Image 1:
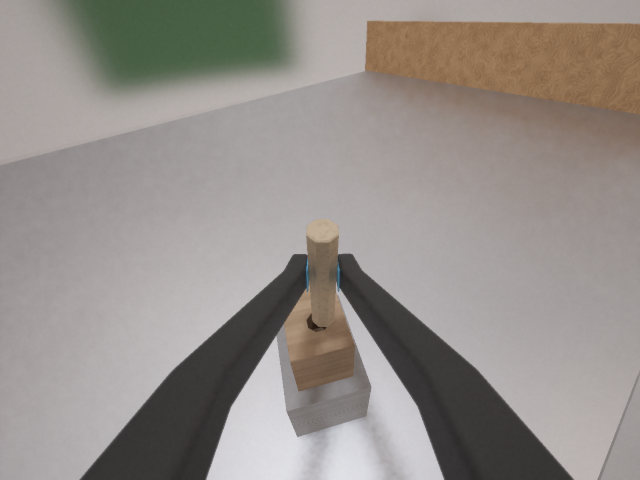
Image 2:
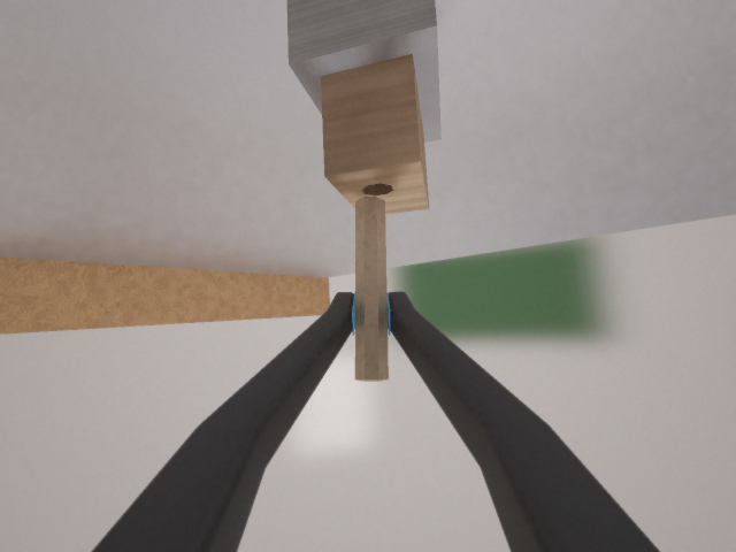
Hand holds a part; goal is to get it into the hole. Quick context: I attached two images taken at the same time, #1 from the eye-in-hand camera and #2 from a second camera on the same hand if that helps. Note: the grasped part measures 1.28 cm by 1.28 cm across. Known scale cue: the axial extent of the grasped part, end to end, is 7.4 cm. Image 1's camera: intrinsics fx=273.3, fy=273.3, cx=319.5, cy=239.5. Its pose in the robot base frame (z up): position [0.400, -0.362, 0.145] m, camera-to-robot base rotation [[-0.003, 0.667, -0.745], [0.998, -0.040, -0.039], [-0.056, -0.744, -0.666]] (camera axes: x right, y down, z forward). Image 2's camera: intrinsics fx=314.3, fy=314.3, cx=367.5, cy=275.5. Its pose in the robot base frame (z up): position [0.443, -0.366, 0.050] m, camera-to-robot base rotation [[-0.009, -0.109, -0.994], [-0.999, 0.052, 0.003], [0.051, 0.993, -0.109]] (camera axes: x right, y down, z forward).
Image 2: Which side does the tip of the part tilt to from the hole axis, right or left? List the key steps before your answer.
Tip at (370, 202)
50 mm back along its center line: (371, 318)
If it were straight, that would be at (376, 318)
The difference has a component of 4.9 px left
At about 2.43 px/mm, that's 4.9 / 2.43 = 2.0 mm
Its back end leans asin(2.0 / 50) = 2° that way, so its tip points right
So: right

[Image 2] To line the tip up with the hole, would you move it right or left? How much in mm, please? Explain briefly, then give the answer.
Tip at (370, 202), hole at (377, 189)
Gap along the axis ≈ 6.0 mm
Pushed straight in, it lands at (369, 189)
Its miss has a component of 8.0 px left
Scale that way ≈ 2.27 px/mm
Offset = 8.0 / 2.27 = 3.5 mm
So: right, 3.5 mm

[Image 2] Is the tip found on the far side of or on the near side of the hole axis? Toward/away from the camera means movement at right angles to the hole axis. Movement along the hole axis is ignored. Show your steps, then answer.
Image 2: tip at (370, 202), hole at (377, 189)
Image 1: tip at (323, 317), hole at (317, 321)
Let g be the gap along the axis, d the offset away from image 2's camera, and s the offset to the right in image 2
s ≈ -3.5 mm
In image 2 it looks 5.2 mm out along the axis: 0.93 g + 0.37 d = 5.2
In image 1 it looks 2.0 mm out along the axis: 0.53 g + 0.85 d + 0.07 s = 2.0
Solving: g = 6.0 mm, d = -1.1 mm
So: near side

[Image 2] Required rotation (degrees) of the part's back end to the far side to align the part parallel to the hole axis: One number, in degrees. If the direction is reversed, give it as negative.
6
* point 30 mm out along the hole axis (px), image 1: (314, 290)
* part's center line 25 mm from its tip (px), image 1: (323, 294)
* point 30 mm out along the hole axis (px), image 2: (381, 256)
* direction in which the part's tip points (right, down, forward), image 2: [-0.01, -0.98, 0.20]
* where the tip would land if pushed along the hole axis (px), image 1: (323, 322)

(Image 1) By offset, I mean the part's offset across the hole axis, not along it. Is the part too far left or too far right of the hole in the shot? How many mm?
Right, 3.5 mm

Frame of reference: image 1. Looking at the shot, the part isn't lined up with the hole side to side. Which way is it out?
Right
